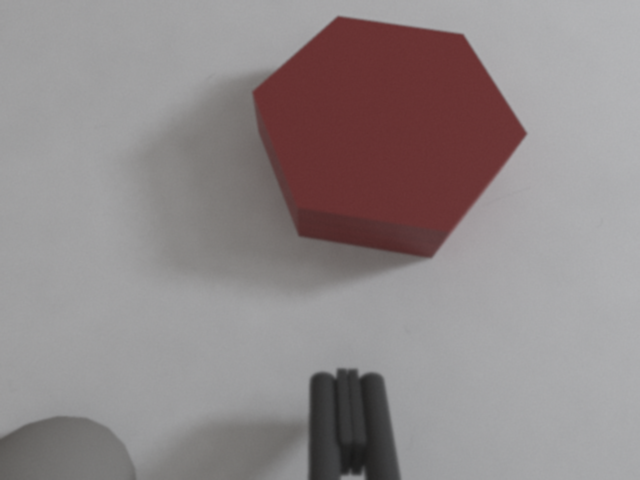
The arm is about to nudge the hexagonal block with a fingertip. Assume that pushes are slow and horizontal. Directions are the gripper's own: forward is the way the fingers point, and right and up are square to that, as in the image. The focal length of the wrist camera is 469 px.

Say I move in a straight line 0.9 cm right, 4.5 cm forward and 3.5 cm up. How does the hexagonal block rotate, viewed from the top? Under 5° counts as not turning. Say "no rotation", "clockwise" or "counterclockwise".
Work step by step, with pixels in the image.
The push goes from (346, 384) to (375, 176).
In the image, it goes mostly up.
The center of mass is at (383, 132).
The push's line passes through the center of mass.
Pushing up, through the center of mass, slides it with almost no turn.
Answer: no rotation

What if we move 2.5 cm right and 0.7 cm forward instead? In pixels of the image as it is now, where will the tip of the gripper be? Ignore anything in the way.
(440, 363)
